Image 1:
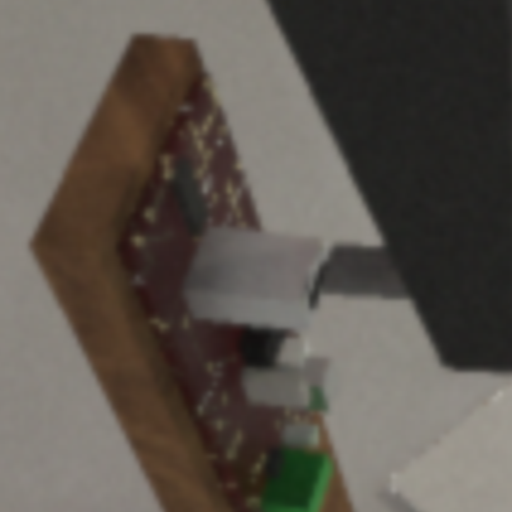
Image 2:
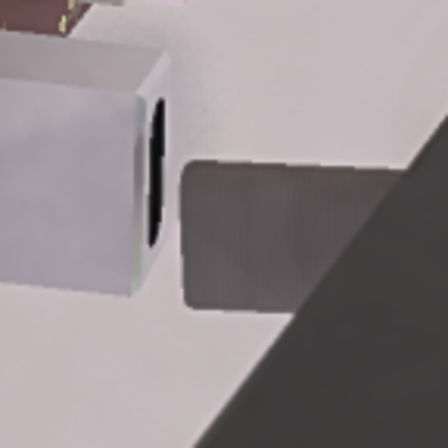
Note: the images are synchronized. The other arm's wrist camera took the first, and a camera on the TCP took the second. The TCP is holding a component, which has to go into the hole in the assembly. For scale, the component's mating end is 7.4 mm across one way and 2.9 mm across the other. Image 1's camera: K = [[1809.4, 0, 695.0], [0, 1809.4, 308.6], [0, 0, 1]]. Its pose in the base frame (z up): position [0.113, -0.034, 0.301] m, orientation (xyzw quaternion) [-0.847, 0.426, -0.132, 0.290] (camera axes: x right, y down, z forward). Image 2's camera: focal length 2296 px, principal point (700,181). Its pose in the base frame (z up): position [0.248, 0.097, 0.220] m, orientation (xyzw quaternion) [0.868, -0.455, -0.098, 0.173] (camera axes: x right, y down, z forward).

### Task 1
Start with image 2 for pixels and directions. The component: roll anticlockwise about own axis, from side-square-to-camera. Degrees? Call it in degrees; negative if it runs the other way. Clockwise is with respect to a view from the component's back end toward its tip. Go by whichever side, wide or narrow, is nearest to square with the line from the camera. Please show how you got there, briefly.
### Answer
Across its tip, its midline runs from (183,162) to (190,305)
Square to the camera, that would run from (191,156) to (183,313)
So it's rolled about 25° anticlockwise
Final answer: +25
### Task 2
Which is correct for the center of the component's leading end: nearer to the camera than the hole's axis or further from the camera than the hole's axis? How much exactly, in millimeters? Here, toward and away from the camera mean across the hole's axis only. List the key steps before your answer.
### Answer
Image 2: tip at (187,234), hole at (156,173)
Image 1: tip at (328,268), hole at (318,285)
Let g be the gap along the axis, d the offset away from image 2's camera, and s the offset downward in image 2
s ≈ 2.8 mm
In image 2 it looks 1.7 mm out along the axis: 0.98 g + 0.2 d = 1.7
In image 1 it looks -2.2 mm across the axis (down is positive): 0.87 d + 0.49 s = -2.2
Solving: g = 2.6 mm, d = -4.1 mm
Final answer: nearer, 4.1 mm
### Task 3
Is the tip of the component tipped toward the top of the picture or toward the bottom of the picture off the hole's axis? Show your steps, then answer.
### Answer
Tip at (187,234)
10 mm back along its center line: (397,244)
If it were straight, that would be at (397,258)
The difference has a component of 14.2 px toward the top of the picture
At about 21.17 px/mm, that's 14.2 / 21.17 = 0.7 mm
Its back end leans asin(0.7 / 10) = 4° that way, so its tip points toward the bottom of the picture
Final answer: down
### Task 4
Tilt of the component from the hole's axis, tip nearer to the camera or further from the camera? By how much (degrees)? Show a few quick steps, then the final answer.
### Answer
Tip at (187,234)
10 mm back along its center line: (397,244)
If it were straight, that would be at (397,258)
The difference has a component of 0.5 px nearer to the camera
At about 1.96 px/mm, that's 0.5 / 1.96 = 0.3 mm
Its back end leans asin(0.3 / 10) = 2° that way, so its tip points further from the camera
Final answer: further, 2°
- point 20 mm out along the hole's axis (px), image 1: (467,302)
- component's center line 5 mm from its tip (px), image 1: (367,271)
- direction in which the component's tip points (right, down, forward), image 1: [-1.00, -0.06, 0.07]
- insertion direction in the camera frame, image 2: [-0.99, -0.11, -0.03]
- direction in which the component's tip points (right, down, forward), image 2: [-1.00, -0.05, -0.01]
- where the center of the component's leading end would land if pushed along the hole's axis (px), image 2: (132,228)
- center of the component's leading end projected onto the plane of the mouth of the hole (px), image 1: (309,266)
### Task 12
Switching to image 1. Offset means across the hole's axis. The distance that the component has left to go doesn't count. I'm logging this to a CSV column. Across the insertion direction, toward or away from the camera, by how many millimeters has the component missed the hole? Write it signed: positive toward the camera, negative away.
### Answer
4.4
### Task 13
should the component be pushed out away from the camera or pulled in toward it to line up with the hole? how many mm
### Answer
pushed out away from the camera, 4.4 mm
